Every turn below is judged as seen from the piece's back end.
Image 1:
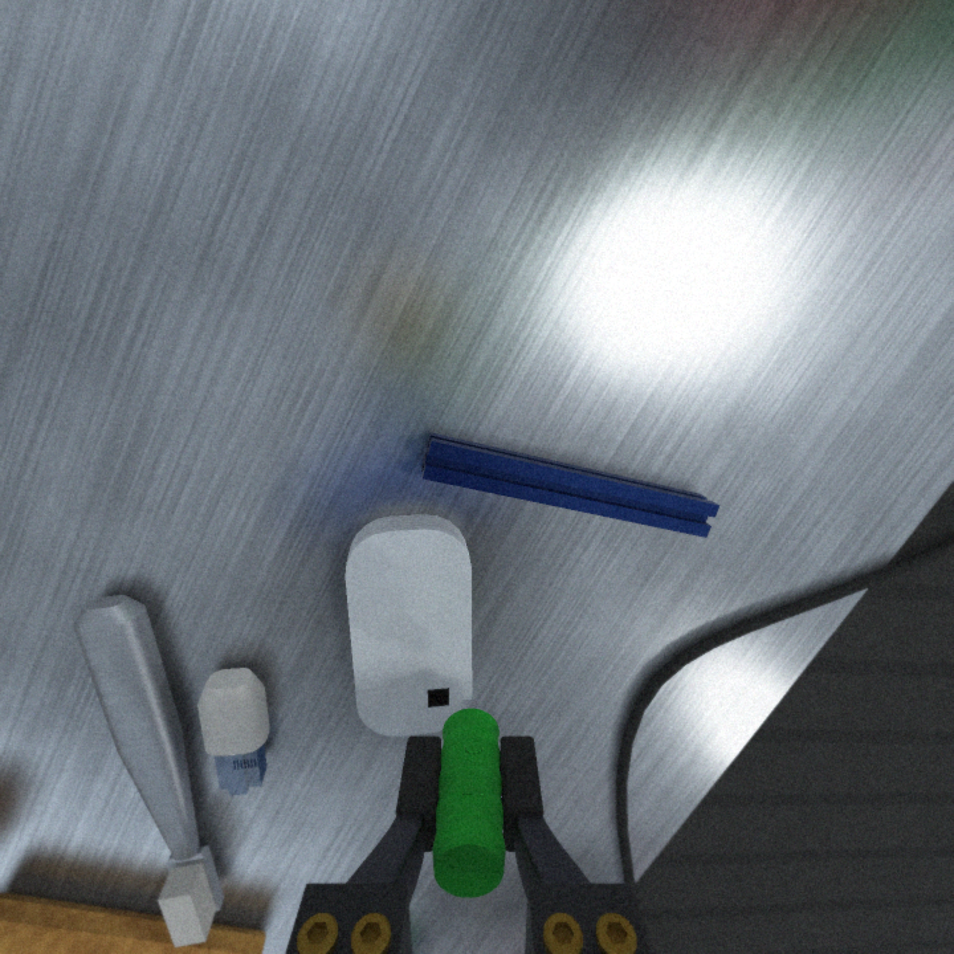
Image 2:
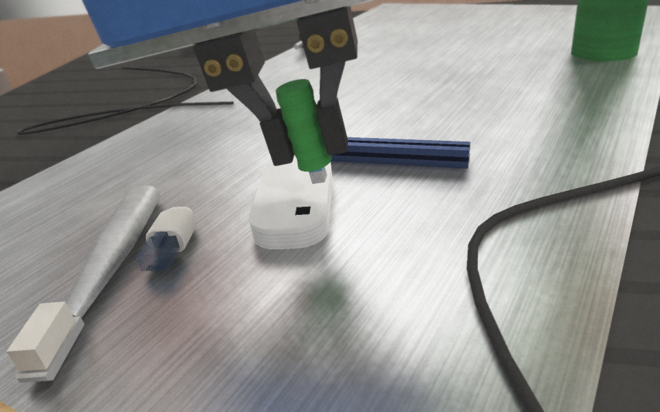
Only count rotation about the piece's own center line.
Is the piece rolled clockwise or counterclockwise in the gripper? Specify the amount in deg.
6° clockwise
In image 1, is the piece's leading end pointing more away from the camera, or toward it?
Away
